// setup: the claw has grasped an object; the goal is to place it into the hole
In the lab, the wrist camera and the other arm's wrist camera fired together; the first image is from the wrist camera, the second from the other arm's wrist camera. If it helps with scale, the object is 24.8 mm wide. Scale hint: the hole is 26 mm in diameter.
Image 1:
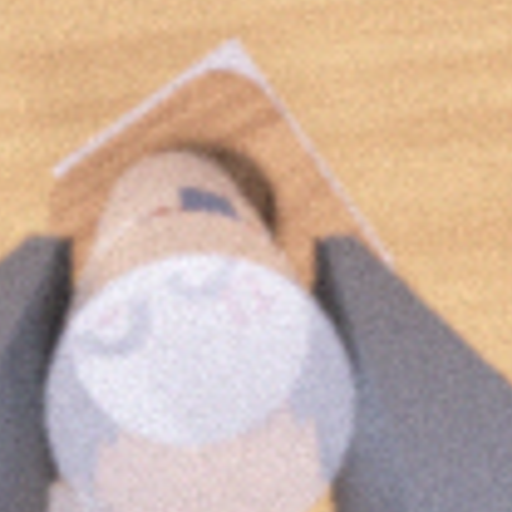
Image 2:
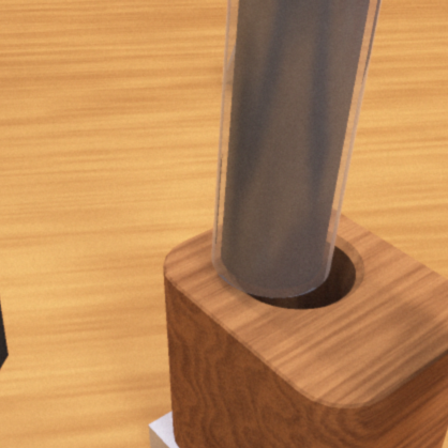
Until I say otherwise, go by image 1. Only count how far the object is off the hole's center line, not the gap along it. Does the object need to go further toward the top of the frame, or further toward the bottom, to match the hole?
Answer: Further toward the top
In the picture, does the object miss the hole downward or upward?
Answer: It misses downward in the picture.
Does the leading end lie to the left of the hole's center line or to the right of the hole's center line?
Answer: Left
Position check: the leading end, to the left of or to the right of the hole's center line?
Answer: Left
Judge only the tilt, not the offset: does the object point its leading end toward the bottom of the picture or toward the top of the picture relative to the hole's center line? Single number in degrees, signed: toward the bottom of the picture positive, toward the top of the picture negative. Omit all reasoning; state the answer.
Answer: 0
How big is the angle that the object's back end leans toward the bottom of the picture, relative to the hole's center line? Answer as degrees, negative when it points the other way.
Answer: 0
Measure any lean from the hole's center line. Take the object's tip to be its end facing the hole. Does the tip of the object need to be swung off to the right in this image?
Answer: Yes.
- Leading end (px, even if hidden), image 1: [175, 222]
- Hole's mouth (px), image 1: [205, 218]
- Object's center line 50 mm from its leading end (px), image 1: [181, 269]
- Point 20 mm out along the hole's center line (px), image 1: [203, 234]
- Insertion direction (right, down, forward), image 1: [0.00, -0.16, 0.99]
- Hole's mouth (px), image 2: [295, 263]
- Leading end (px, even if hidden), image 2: [270, 263]
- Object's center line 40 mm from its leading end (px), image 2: [293, 82]
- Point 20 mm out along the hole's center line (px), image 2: [302, 182]
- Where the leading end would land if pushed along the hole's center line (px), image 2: [270, 266]
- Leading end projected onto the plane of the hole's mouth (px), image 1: [175, 222]
